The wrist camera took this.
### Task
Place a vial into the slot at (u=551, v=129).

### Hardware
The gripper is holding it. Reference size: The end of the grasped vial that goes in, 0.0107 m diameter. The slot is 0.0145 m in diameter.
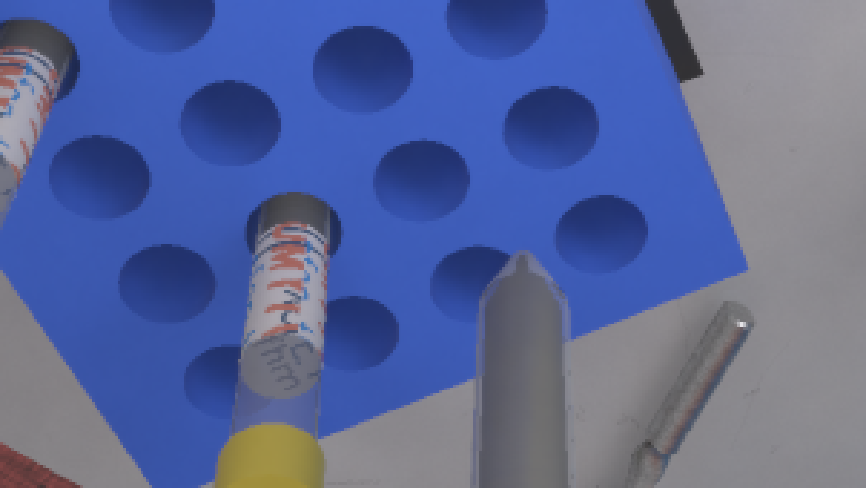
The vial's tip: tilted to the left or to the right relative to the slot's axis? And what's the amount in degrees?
5° right

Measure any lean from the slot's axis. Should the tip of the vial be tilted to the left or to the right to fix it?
The tip should be tilted to the left.

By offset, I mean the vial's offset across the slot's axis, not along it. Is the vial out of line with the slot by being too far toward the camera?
Yes

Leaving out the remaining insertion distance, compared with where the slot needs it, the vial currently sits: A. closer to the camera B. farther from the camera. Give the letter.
A

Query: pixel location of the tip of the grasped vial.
(523, 258)

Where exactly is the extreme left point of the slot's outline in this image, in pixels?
(503, 137)

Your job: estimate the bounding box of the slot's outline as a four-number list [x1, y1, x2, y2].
[502, 86, 599, 170]

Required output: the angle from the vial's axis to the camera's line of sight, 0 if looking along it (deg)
37

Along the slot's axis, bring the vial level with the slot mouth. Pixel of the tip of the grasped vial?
(501, 111)
